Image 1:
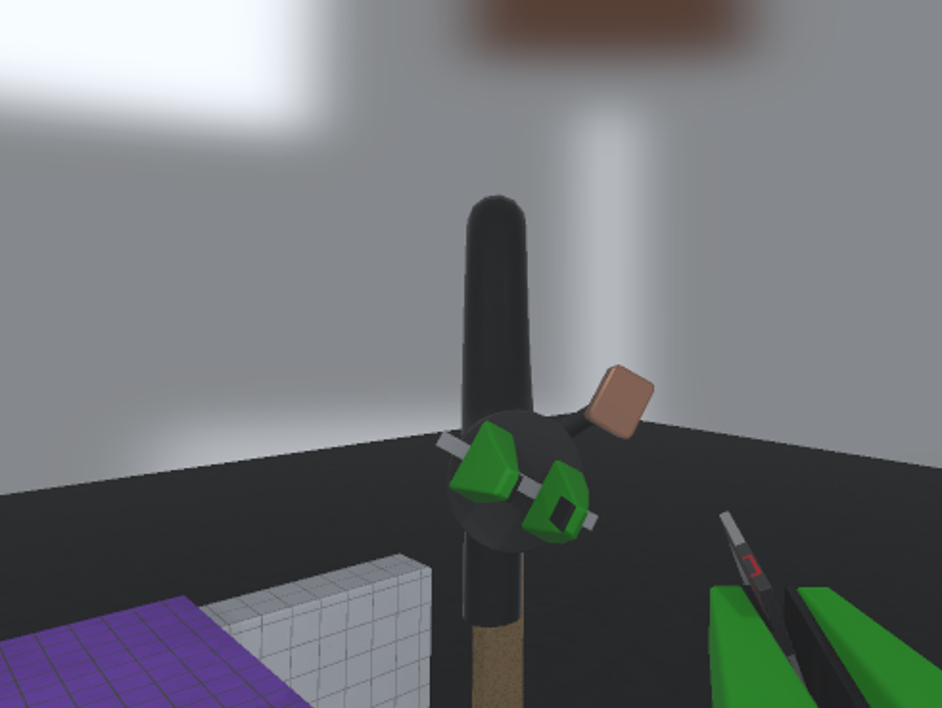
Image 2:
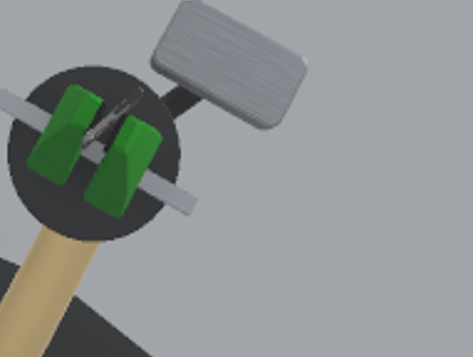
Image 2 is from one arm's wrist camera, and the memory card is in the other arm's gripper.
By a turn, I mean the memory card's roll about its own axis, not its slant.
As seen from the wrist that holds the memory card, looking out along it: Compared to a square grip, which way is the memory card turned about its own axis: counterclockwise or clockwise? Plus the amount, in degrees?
20° counterclockwise
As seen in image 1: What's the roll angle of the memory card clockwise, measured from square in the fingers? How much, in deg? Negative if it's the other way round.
-20
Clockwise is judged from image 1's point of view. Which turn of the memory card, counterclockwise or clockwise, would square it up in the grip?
Clockwise
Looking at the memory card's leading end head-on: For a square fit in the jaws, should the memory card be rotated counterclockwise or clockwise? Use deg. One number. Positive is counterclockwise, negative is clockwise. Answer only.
20
